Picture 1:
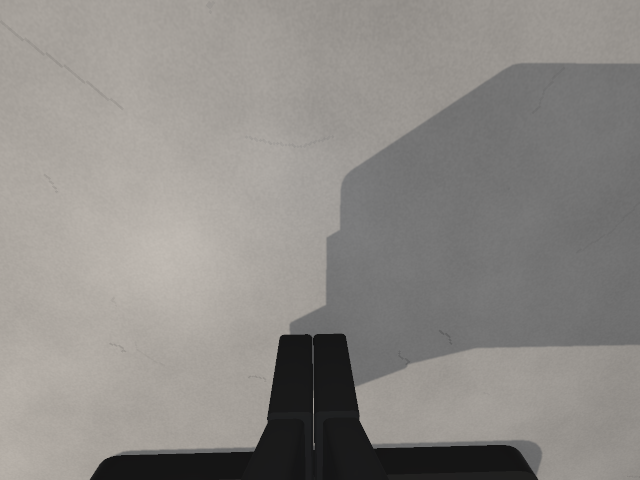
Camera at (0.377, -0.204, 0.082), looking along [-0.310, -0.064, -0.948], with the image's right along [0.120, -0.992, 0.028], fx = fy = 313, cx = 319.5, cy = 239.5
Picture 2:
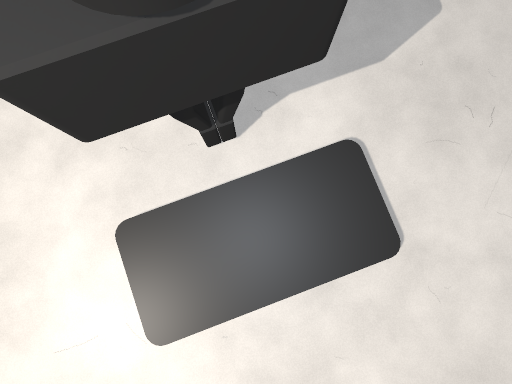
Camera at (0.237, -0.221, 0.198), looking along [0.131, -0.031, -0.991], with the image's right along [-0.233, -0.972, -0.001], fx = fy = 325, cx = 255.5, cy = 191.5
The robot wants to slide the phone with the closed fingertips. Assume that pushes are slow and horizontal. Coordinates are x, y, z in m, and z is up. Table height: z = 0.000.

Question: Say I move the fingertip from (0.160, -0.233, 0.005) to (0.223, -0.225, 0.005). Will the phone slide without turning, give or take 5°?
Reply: Yes.
